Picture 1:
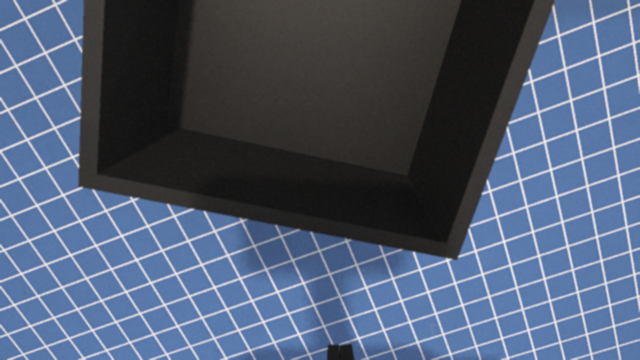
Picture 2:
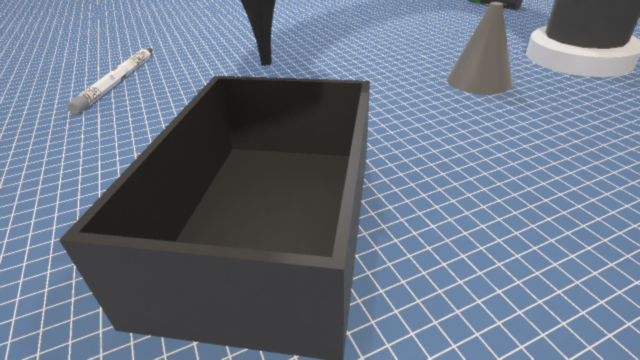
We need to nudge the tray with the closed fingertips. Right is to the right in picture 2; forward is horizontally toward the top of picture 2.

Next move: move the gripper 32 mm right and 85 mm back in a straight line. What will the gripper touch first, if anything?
The tray
